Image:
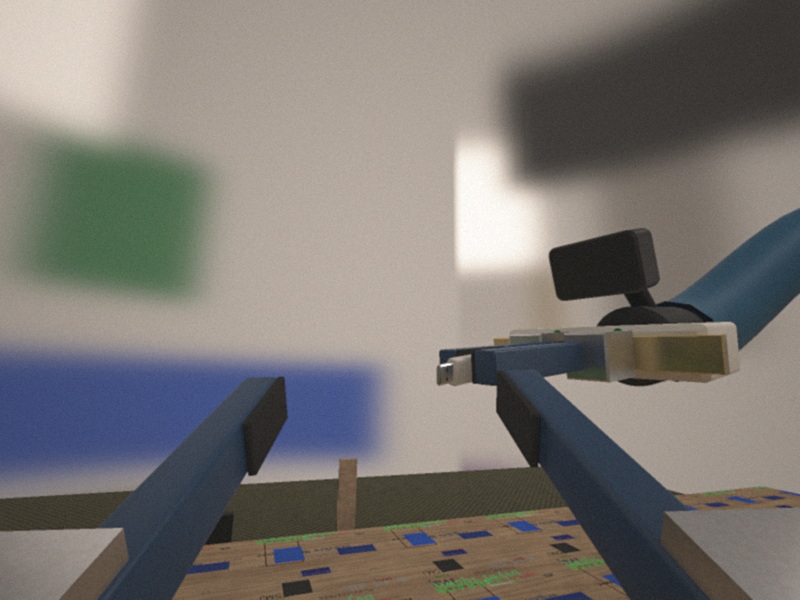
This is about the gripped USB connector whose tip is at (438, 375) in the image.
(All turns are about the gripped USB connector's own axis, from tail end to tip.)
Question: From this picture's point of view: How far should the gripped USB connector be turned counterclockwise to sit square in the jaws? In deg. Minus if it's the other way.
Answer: 8
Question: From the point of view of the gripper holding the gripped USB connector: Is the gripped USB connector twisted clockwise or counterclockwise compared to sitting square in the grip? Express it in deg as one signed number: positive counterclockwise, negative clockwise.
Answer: 8
